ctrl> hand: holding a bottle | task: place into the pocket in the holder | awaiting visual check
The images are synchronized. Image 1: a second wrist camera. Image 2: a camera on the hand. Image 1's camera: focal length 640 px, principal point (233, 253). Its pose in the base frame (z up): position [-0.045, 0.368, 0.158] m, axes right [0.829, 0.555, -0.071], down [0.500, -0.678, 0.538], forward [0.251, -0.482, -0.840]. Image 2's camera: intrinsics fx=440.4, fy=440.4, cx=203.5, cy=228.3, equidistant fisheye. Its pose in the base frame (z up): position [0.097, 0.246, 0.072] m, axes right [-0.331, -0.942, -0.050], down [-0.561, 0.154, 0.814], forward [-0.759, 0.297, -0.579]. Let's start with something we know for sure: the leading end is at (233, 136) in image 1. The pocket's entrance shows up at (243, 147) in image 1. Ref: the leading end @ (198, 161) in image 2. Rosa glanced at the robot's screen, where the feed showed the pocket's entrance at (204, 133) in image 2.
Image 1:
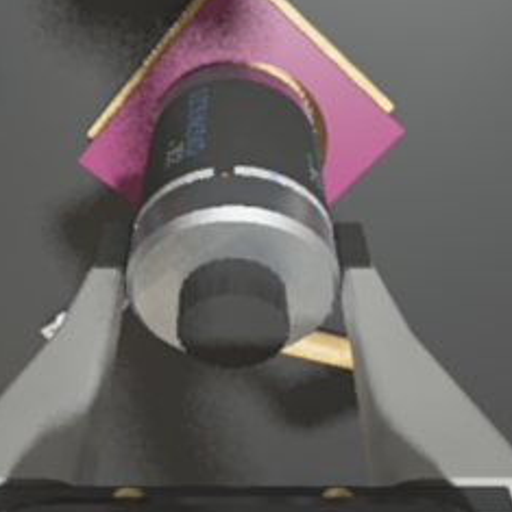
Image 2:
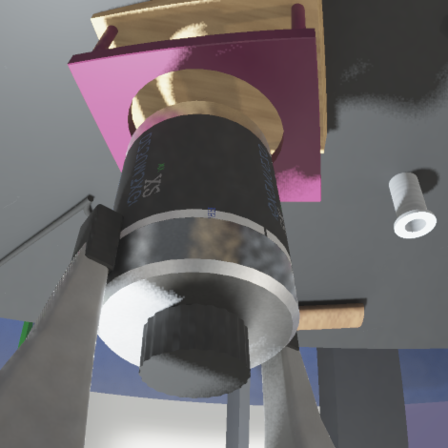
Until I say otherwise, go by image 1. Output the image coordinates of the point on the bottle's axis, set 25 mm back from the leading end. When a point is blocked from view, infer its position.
(233, 180)
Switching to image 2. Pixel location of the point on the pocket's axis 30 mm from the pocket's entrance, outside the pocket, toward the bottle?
(190, 196)
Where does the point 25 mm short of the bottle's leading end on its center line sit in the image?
(197, 206)
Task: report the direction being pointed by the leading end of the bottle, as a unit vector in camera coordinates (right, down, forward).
[0.00, -0.70, 0.72]
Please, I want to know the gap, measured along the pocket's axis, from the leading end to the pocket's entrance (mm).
7.7
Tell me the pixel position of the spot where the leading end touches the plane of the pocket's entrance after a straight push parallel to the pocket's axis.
(201, 147)
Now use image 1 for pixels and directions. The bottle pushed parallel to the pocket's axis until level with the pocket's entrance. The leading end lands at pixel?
(233, 129)
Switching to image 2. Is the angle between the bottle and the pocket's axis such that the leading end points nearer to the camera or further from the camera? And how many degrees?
13° further
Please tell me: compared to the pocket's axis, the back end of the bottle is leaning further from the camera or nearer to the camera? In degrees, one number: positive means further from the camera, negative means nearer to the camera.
-13
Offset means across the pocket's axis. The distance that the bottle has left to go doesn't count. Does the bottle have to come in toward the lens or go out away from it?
in
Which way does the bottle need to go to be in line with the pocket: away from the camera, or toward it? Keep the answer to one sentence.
It needs to go toward the camera.
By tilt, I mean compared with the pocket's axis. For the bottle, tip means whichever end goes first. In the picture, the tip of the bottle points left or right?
left
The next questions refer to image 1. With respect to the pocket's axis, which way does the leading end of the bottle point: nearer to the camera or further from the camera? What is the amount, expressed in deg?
14° nearer
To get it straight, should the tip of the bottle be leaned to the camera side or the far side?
Lean it 14° to the far side.
